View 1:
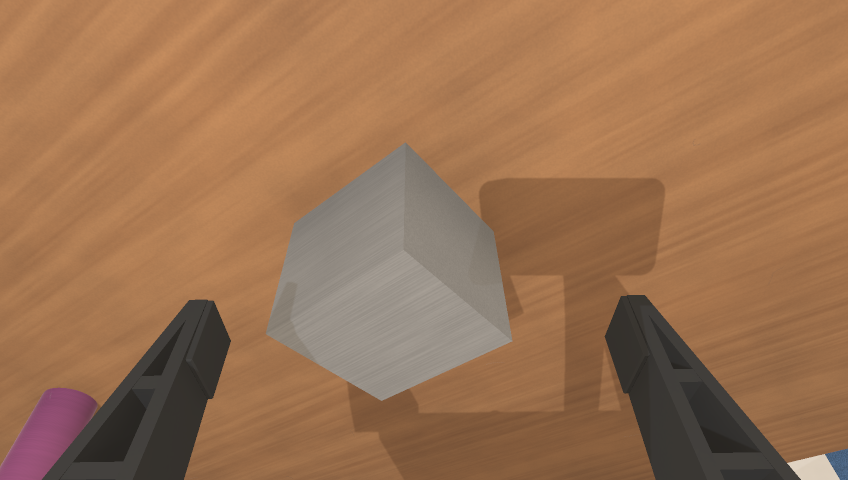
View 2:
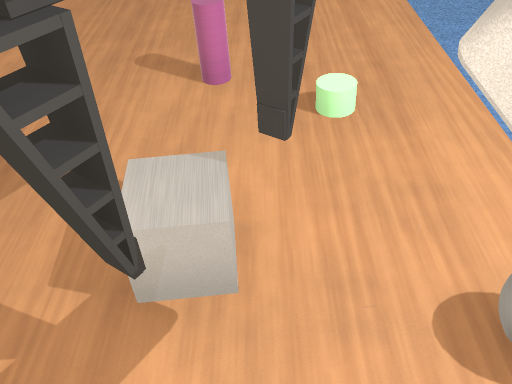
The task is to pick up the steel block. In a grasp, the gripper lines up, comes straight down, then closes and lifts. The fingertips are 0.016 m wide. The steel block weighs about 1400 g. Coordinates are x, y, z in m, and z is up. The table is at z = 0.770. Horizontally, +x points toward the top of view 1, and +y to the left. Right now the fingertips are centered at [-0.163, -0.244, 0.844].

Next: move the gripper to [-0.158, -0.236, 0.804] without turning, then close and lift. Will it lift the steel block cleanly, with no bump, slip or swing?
No.
